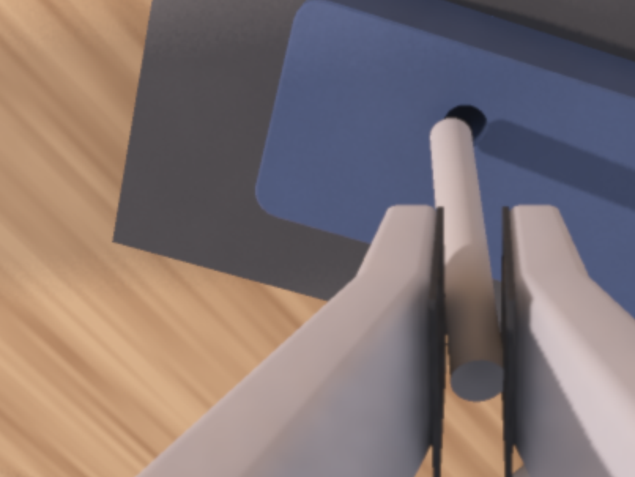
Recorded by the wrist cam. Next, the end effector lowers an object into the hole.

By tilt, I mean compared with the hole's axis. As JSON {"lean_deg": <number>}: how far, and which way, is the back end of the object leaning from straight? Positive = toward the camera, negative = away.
{"lean_deg": -11}
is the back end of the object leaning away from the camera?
yes
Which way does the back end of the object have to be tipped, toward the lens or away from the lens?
Toward the lens
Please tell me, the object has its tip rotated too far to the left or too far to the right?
Too far to the left.
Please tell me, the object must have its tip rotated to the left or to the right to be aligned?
To the right.
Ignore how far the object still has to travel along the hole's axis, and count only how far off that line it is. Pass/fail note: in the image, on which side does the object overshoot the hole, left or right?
Left
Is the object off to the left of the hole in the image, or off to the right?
It's off to the left.
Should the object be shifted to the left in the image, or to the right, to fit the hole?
It should be shifted to the right.
